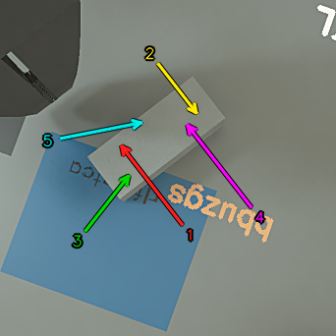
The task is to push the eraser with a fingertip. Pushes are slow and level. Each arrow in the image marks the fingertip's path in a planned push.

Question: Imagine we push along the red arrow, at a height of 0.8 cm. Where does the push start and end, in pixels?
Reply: From [182, 224] to [121, 146]

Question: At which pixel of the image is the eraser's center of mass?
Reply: [157, 140]

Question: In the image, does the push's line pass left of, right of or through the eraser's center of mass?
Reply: Left of it

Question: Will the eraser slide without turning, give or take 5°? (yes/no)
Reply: no
